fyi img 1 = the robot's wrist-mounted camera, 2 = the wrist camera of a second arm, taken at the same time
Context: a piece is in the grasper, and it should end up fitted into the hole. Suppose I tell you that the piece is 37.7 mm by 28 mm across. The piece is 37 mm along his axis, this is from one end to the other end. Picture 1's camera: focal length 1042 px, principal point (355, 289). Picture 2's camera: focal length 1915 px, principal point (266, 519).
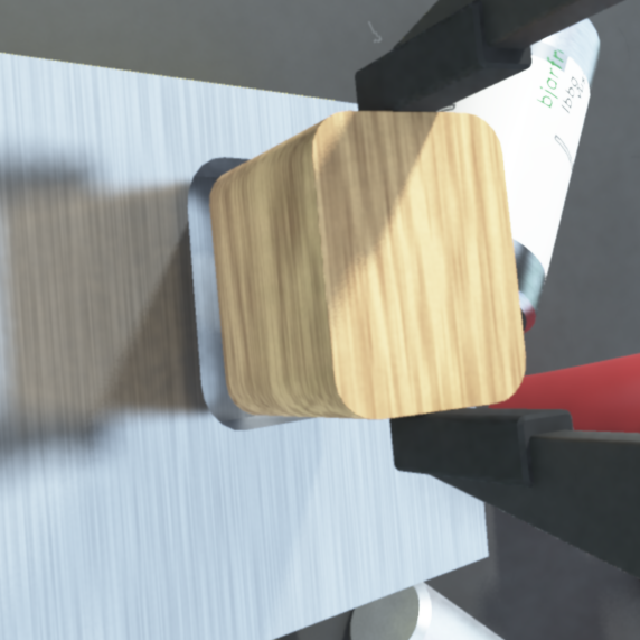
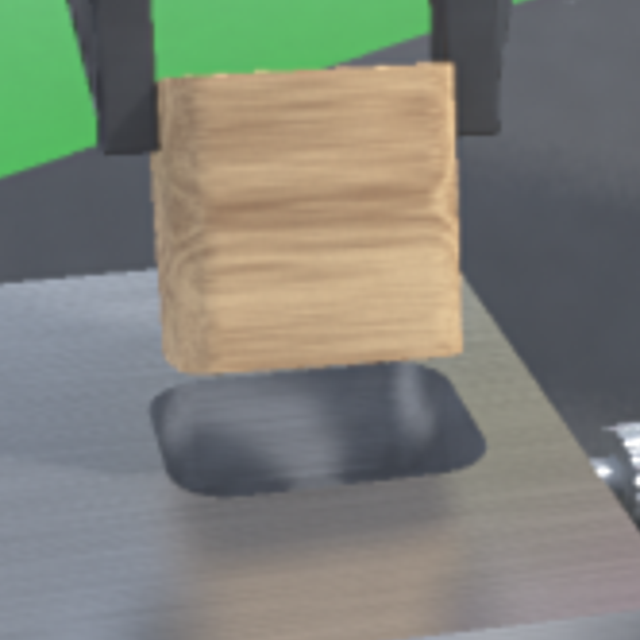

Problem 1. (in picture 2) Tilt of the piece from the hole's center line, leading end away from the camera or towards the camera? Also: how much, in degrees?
Towards, 20°

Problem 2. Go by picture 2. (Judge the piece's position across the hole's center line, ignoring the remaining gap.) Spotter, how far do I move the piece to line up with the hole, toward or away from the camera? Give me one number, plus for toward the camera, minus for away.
+2.8 mm

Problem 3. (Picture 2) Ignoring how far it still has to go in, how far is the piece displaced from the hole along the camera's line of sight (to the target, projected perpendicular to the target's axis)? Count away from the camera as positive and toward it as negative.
+2.8 mm

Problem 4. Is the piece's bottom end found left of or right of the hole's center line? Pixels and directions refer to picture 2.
Left

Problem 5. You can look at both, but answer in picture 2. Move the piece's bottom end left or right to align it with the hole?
Right
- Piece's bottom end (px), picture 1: (302, 287)
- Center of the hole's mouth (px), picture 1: (275, 291)
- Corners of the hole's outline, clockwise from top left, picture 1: (183, 153), (334, 165), (354, 410), (205, 437)
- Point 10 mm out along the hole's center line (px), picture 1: (318, 286)
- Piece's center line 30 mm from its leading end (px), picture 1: (396, 266)
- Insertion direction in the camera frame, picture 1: [-0.73, 0.08, 0.67]
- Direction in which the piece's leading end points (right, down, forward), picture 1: [-0.46, 0.09, 0.88]
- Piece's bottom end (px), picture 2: (309, 355)
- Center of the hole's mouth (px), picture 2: (314, 425)
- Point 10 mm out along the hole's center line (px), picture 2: (313, 359)
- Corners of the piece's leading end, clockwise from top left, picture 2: (158, 355), (418, 336), (472, 355), (185, 376)
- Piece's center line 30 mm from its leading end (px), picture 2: (298, 128)
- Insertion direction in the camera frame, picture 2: [0.02, 0.86, 0.51]
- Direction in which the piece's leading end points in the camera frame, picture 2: [0.05, 0.98, 0.19]
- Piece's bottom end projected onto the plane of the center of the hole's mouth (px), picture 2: (309, 415)
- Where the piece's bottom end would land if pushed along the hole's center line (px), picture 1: (262, 292)
